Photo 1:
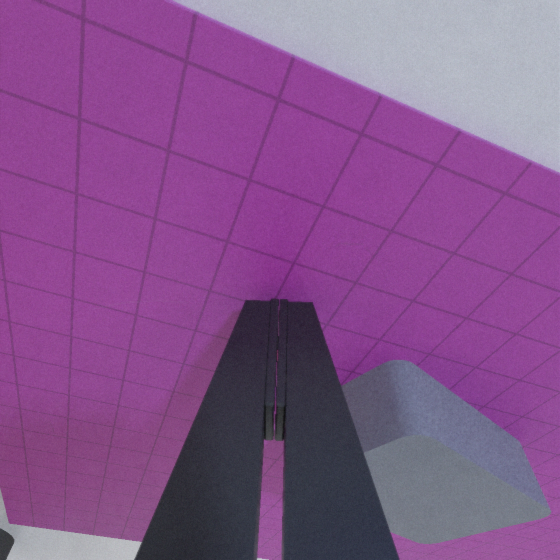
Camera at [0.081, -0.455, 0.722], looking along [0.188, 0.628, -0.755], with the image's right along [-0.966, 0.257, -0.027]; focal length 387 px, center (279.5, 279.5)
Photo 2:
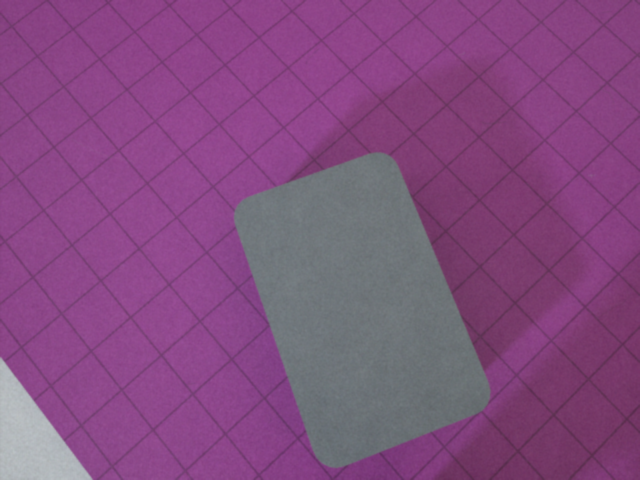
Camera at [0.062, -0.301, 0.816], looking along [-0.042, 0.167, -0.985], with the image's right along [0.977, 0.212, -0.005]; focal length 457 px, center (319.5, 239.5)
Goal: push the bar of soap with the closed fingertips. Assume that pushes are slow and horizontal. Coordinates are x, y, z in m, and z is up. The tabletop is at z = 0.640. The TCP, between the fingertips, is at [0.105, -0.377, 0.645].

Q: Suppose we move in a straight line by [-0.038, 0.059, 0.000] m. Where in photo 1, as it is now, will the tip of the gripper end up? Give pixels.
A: [421, 408]

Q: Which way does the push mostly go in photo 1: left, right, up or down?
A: right

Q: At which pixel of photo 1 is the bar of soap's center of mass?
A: [414, 465]

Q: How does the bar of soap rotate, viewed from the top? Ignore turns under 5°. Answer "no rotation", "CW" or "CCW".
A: CW

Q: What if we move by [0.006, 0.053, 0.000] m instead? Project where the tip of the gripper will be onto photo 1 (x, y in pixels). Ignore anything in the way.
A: [299, 414]

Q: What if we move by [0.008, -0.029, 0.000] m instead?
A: [218, 244]
